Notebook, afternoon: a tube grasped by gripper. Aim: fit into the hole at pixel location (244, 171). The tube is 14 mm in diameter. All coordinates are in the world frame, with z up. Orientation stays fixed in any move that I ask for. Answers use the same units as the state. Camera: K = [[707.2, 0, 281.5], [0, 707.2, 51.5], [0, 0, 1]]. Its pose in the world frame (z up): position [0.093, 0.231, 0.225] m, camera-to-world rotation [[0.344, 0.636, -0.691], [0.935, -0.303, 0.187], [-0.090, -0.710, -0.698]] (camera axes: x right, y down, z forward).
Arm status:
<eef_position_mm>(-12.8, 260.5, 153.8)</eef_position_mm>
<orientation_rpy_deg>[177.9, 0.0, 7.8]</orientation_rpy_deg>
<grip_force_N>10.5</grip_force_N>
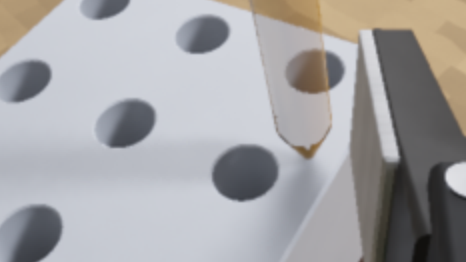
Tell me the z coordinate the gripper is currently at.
153.8 mm

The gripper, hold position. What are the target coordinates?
(-12.8, 260.5, 153.8)

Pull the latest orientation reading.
[177.9, 0.0, 7.8]
